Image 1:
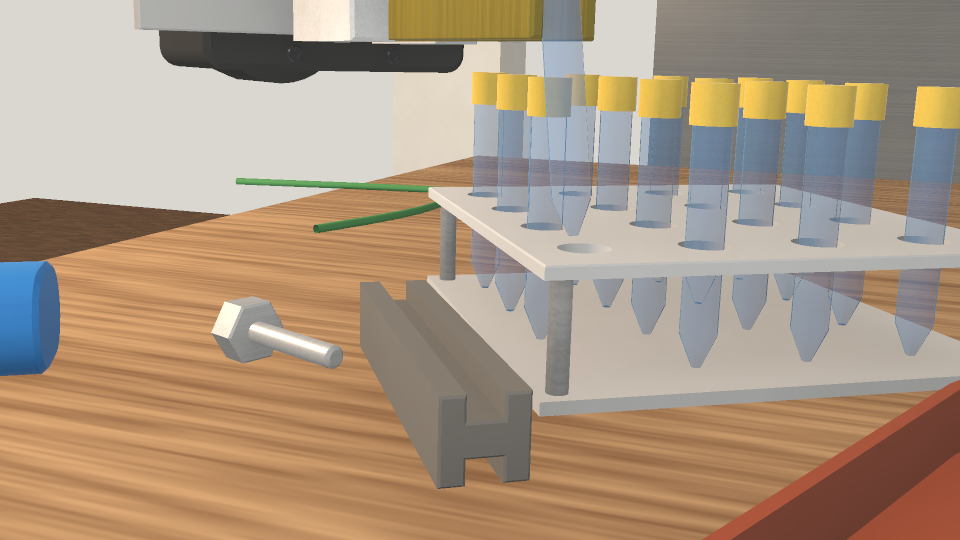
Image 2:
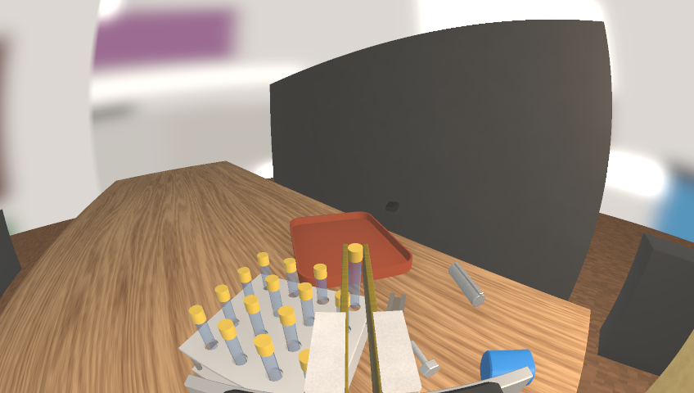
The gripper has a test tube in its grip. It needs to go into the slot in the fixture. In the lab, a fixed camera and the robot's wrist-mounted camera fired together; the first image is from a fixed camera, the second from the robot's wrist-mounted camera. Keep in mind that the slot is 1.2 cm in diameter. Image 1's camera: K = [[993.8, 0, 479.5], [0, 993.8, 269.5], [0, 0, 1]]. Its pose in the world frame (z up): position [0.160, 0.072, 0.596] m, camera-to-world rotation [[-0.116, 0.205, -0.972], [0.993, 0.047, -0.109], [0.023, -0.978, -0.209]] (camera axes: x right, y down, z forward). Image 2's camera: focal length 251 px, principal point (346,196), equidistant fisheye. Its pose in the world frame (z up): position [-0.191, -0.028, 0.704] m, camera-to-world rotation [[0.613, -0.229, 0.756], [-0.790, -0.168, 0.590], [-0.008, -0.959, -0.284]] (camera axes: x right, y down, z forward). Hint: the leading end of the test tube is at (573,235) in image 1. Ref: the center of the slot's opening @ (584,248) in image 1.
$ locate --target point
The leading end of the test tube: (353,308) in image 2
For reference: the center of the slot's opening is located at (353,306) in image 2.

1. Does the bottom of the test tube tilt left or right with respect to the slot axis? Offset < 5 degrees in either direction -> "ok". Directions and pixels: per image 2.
ok
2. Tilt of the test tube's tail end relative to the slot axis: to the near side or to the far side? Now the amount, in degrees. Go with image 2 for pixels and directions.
near side, 8.6 degrees
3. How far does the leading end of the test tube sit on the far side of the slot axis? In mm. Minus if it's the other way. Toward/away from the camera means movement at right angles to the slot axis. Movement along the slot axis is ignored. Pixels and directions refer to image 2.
-4.4
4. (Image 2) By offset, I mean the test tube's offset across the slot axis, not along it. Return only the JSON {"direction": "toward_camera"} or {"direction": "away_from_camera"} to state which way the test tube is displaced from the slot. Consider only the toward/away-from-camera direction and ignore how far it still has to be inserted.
{"direction": "toward_camera"}
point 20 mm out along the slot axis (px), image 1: (588,157)
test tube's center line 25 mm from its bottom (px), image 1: (566,122)
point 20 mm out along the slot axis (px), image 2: (353,288)
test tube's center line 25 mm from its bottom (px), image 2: (354,288)
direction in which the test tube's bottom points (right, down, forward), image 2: [0.00, 0.91, 0.42]
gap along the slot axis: 2.2 mm
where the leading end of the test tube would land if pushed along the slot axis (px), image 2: (353,310)
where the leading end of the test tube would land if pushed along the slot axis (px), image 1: (572,244)
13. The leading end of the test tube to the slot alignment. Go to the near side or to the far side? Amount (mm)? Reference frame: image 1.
near side, 3.6 mm
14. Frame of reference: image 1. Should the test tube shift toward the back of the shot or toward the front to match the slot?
Toward the front
